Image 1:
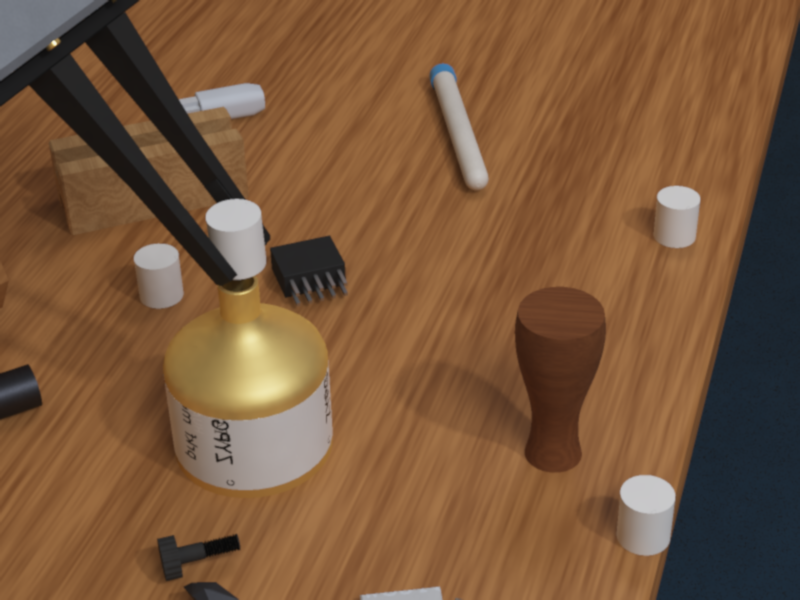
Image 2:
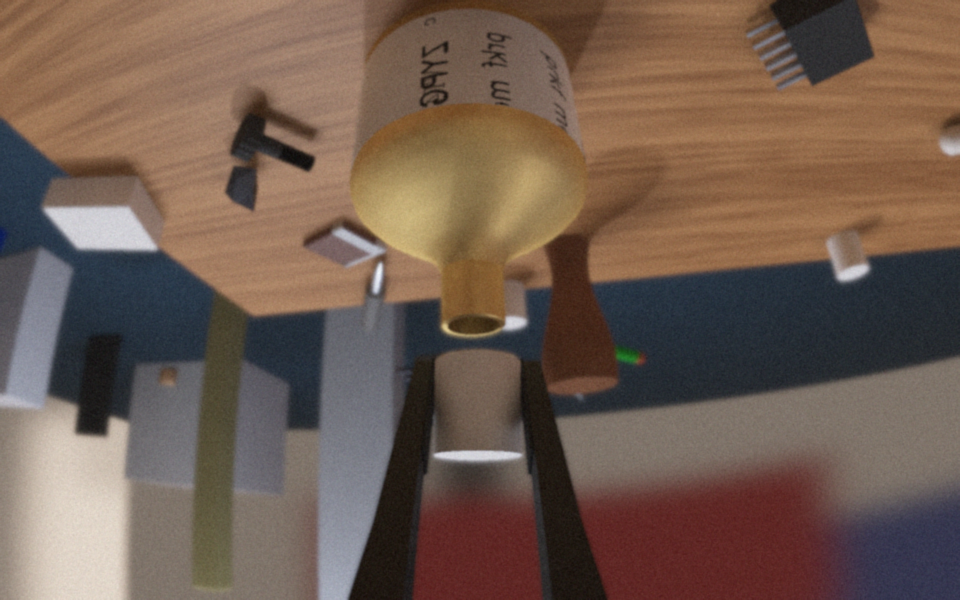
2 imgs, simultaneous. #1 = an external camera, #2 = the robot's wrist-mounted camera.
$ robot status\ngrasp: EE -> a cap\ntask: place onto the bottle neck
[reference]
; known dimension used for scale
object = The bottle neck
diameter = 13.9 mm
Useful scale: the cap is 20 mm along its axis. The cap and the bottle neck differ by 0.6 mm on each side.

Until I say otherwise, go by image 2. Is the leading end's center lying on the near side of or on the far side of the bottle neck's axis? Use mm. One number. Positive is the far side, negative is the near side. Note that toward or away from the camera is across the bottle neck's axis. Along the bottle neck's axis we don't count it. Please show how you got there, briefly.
Image 2: leading end at [477, 361], bottle neck at [473, 326]
Image 1: leading end at [239, 263], bottle neck at [237, 281]
Let g be the gap along the axis, d the offset away from image 2's camera, and s the offset to the right in image 2
s ≈ 0.5 mm
In image 2 it looks 7.6 mm out along the axis: 0.94 g + 0.34 d = 7.6
In image 1 it looks 1.2 mm across the axis (right is positive): 0.82 d + 0.58 s = 1.2
Solving: g = 7.7 mm, d = 1.1 mm
Final answer: 1.1
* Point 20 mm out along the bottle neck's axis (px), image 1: [232, 233]
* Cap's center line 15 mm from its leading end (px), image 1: [234, 227]
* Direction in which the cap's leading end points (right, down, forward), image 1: [0.03, 0.78, 0.63]
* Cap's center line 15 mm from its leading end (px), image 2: [477, 431]
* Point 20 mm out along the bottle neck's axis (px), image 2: [477, 418]
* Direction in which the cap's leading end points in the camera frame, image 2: [0.00, -0.92, 0.40]
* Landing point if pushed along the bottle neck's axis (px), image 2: [476, 328]
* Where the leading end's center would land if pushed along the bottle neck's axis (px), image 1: [241, 281]
